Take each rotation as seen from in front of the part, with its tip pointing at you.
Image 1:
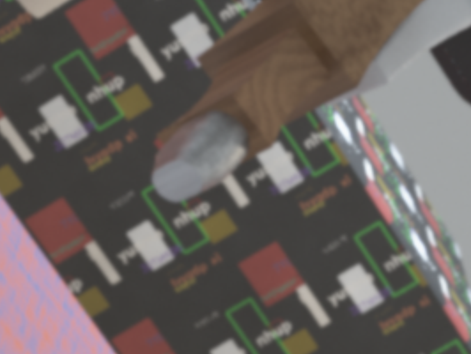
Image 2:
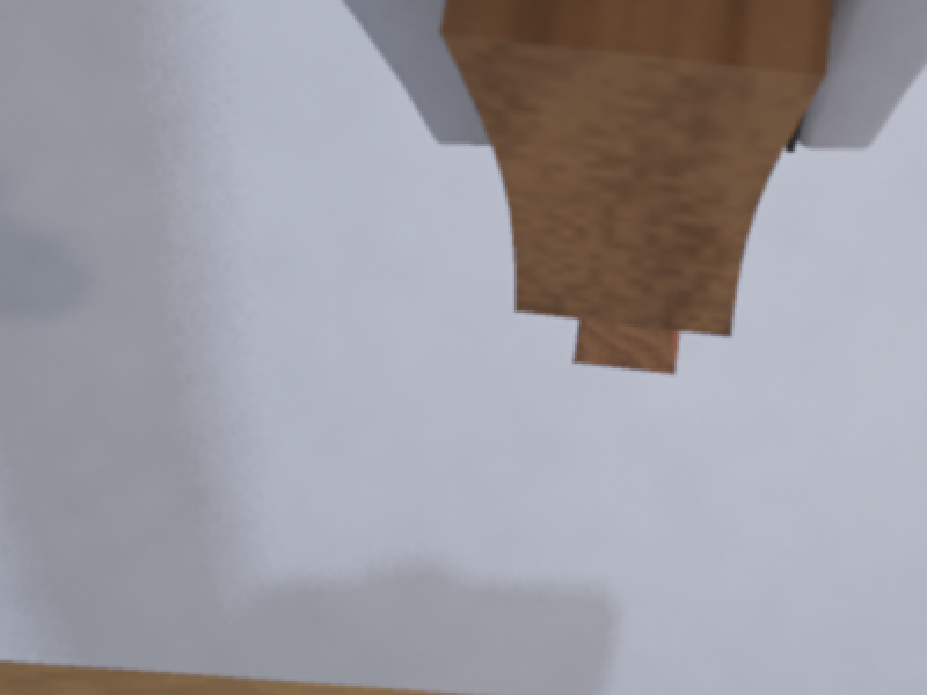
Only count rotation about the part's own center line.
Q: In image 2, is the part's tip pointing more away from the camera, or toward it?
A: away
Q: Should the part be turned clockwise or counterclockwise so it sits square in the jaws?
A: clockwise
